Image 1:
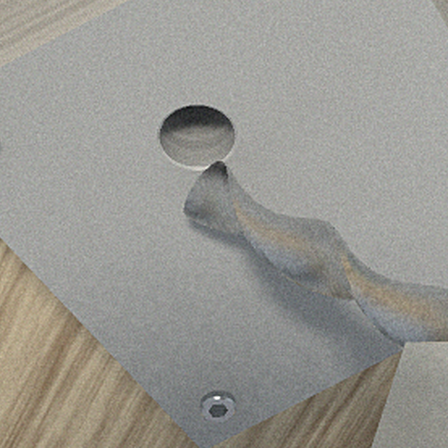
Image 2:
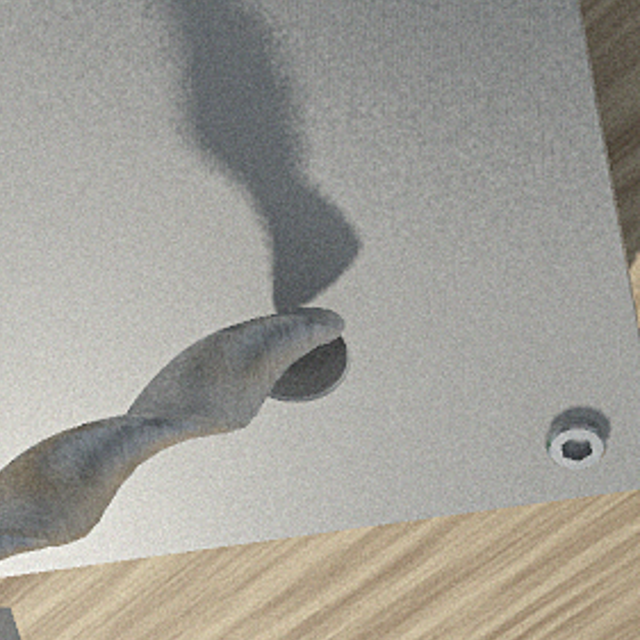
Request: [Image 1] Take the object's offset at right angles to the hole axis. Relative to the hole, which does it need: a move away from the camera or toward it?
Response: toward
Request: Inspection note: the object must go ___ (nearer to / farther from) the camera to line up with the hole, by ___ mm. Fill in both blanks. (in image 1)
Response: Nearer to, 5 mm
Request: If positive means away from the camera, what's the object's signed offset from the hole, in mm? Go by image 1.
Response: +5 mm
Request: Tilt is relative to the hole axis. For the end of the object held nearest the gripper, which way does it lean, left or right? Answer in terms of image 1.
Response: right
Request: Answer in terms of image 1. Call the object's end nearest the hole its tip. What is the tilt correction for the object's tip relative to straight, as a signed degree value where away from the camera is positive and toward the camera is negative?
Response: -7°
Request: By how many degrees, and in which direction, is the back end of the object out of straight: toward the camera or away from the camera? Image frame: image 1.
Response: 7°, toward the camera
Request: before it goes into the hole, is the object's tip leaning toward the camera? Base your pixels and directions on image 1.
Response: no
